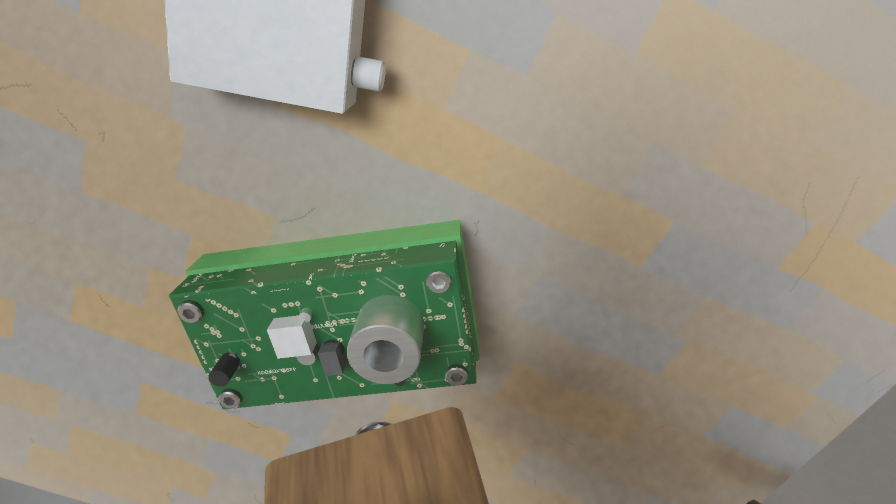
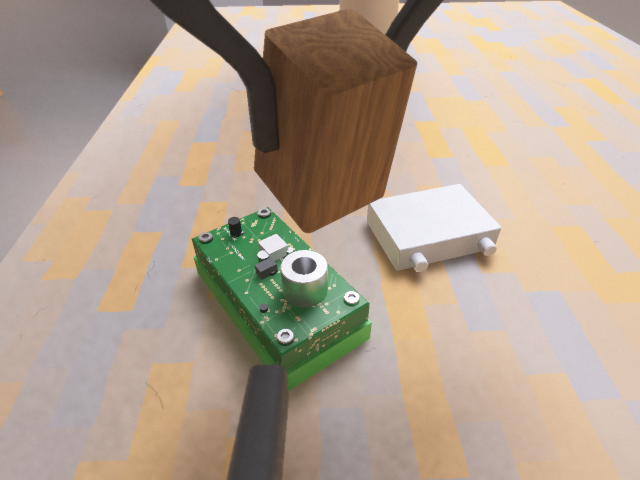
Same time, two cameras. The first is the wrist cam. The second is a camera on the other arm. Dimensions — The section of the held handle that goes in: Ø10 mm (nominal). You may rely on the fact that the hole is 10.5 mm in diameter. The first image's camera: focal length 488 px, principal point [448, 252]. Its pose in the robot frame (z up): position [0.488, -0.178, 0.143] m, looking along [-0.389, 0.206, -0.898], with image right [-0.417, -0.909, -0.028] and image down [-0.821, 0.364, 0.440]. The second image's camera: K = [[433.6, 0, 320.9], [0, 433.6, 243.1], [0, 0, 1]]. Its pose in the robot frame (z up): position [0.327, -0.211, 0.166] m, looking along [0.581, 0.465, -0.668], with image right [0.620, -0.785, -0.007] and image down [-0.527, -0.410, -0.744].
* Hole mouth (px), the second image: [304, 265]
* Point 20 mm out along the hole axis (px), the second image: [302, 228]
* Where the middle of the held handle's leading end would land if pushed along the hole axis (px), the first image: [395, 344]
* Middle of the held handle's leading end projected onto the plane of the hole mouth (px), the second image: [316, 267]
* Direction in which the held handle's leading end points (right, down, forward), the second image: [-0.12, 0.56, 0.82]
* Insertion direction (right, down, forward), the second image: [0.01, 0.74, 0.67]

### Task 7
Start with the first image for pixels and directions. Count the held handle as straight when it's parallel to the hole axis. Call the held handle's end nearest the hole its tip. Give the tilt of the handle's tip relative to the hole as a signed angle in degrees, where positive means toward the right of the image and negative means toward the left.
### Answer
-14.9°

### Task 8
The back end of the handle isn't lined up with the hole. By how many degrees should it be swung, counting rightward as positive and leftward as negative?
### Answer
-14.9°
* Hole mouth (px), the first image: [383, 356]
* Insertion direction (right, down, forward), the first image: [0.03, -0.44, 0.90]
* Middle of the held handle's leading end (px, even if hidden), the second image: [314, 207]

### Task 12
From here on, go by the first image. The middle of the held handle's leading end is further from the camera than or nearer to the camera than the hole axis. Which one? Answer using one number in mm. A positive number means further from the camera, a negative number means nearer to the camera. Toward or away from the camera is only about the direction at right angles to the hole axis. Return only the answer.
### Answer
-4

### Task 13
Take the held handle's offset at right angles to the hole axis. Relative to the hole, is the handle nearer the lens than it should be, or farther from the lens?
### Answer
Nearer
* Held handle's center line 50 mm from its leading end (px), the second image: [334, 88]
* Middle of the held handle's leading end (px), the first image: [376, 438]

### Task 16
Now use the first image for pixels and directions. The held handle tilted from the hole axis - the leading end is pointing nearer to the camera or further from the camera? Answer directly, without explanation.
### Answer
Further
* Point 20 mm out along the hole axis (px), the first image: [370, 411]
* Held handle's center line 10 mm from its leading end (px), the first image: [382, 478]
